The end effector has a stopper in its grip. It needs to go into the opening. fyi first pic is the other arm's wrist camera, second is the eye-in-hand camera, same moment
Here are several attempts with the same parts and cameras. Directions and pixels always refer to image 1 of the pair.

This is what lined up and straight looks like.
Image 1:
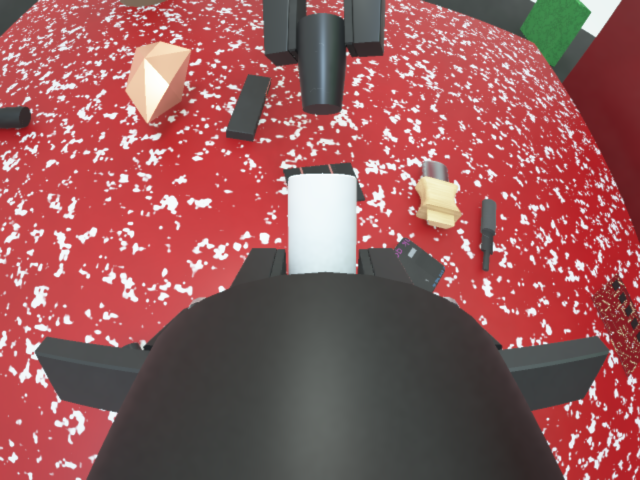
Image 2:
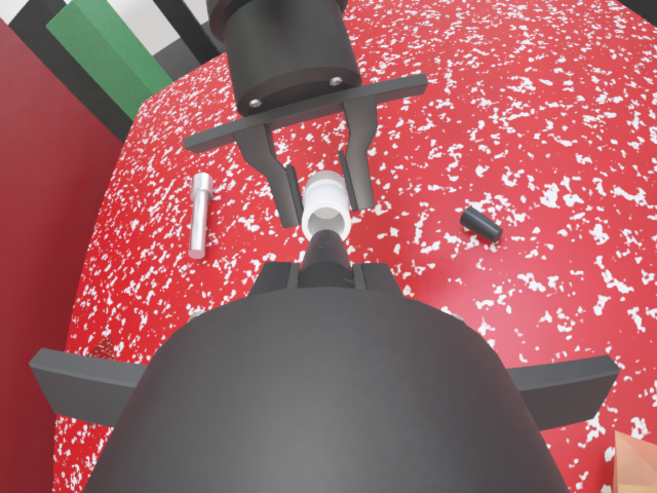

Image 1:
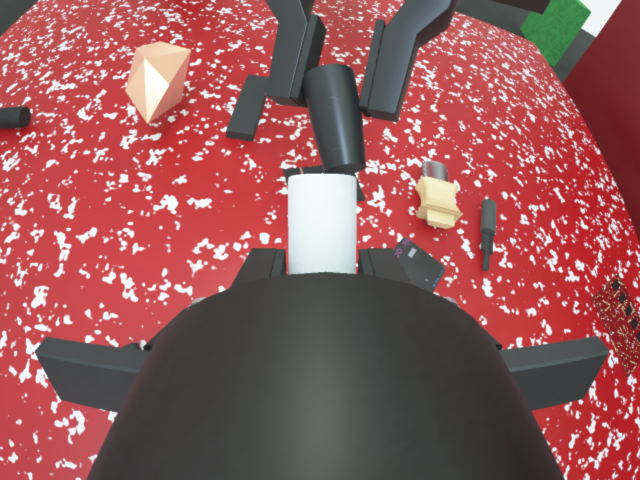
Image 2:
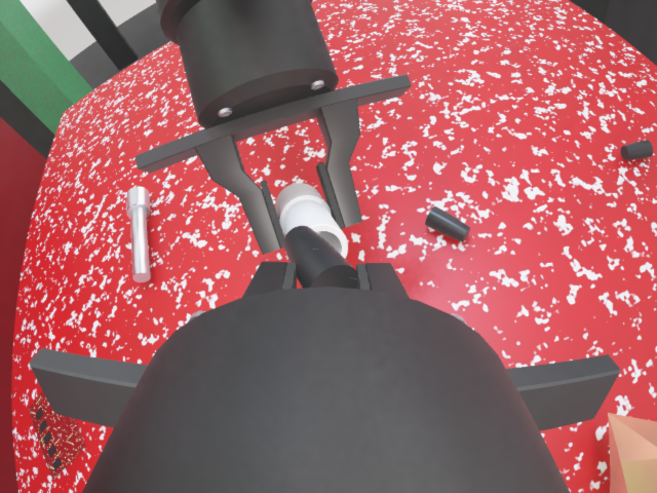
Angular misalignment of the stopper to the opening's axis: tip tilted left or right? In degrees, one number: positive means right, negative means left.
8.9
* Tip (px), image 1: (345, 169)

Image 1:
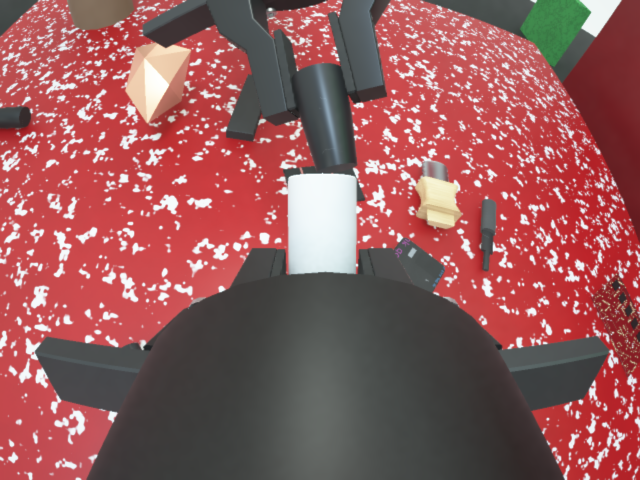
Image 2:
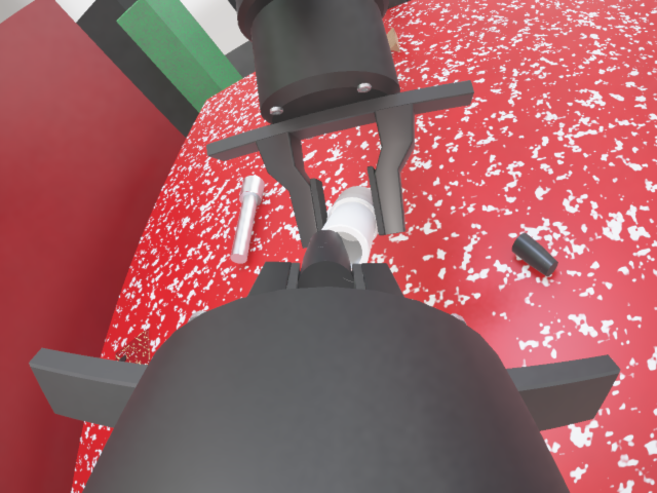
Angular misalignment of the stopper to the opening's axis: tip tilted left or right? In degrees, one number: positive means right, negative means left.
10.9
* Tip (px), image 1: (337, 168)

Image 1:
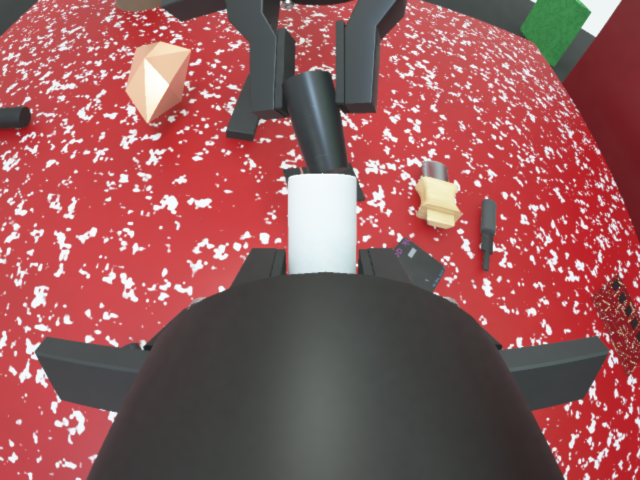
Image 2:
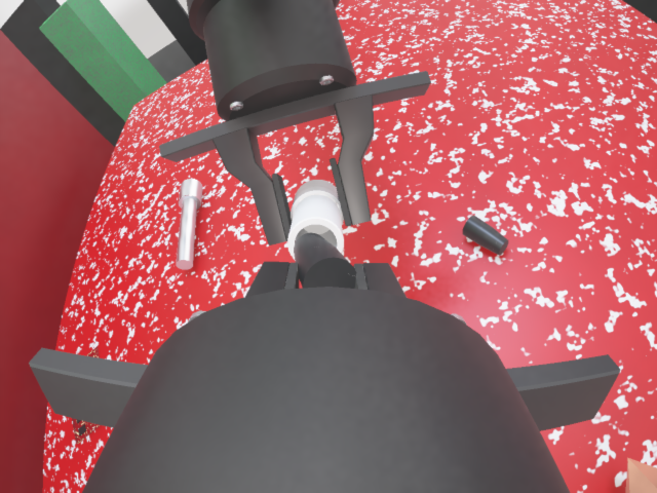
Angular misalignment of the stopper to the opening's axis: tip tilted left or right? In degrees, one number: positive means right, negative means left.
13.5
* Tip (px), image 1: (329, 172)
